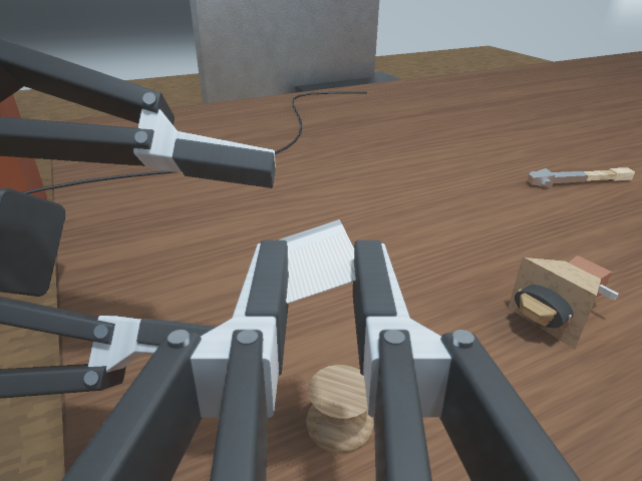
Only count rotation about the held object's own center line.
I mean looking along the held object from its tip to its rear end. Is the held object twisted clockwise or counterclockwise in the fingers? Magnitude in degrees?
15 degrees clockwise

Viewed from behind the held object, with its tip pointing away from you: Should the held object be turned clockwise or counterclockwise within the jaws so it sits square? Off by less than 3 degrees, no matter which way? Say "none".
Clockwise

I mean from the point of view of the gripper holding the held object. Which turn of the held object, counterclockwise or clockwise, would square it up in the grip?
Clockwise

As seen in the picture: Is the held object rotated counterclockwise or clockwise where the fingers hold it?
Counterclockwise
